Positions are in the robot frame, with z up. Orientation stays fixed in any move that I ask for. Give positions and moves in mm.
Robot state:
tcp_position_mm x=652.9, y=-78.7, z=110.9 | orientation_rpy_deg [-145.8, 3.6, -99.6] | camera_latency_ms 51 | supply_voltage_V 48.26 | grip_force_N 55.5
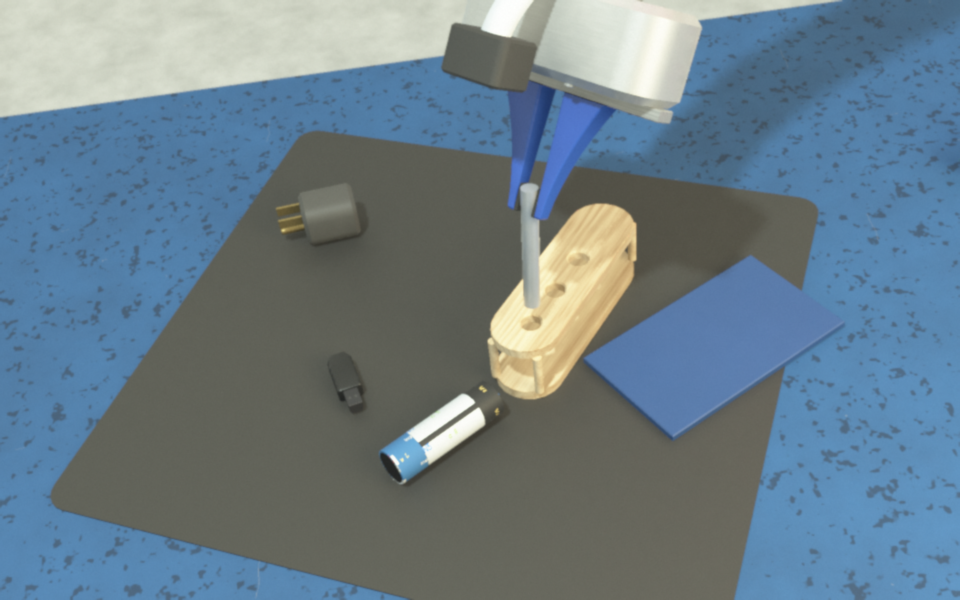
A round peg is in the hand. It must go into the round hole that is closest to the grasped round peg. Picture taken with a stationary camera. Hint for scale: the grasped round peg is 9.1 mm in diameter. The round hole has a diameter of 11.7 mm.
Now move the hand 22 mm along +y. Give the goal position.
x=652.9, y=-56.7, z=110.9

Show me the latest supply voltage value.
48.26 V
